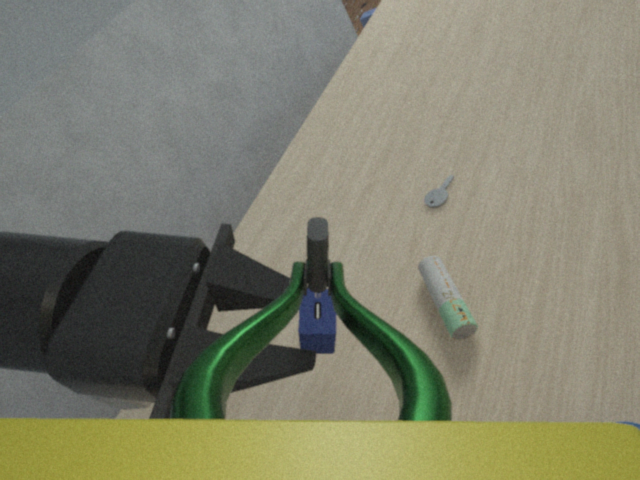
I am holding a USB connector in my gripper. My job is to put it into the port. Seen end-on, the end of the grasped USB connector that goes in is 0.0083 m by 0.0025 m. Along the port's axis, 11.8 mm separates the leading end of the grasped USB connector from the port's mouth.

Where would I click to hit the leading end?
[317, 290]

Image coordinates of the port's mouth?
[317, 310]

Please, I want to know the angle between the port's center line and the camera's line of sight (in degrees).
28°

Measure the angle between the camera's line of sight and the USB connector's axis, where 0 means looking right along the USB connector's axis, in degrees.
31°

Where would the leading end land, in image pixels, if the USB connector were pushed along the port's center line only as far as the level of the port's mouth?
[317, 303]

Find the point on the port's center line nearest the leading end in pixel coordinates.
[317, 297]

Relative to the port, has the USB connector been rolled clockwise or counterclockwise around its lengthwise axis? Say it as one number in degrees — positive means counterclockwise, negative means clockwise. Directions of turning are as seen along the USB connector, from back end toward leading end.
0

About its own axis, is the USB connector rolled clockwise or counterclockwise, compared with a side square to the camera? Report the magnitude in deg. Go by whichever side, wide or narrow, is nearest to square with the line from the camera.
Clockwise, 1°

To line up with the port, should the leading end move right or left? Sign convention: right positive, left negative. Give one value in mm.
-0.1

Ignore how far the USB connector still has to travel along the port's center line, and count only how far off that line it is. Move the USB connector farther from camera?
No

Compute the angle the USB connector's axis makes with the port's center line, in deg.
0°
